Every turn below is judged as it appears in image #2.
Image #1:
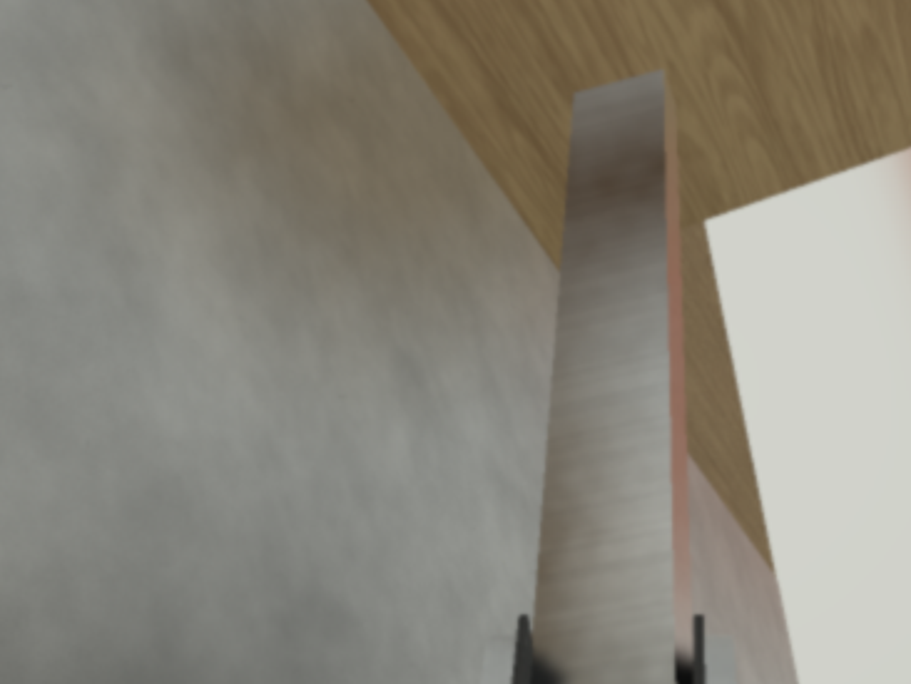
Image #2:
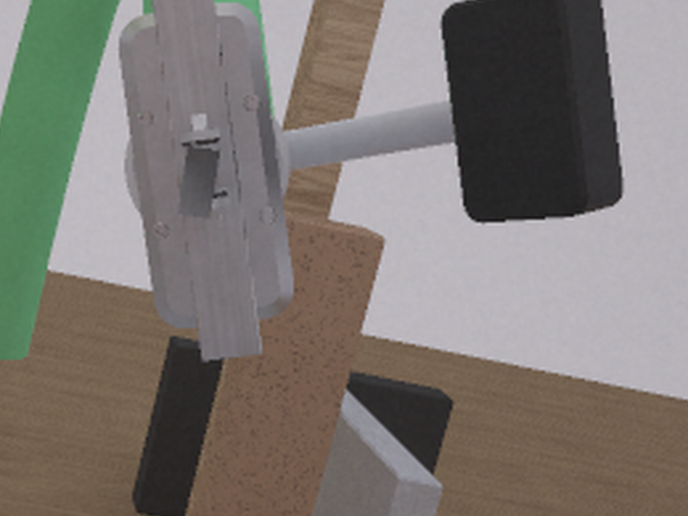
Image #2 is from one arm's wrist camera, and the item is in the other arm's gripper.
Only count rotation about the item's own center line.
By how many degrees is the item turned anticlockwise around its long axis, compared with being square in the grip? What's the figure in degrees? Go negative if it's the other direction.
-16
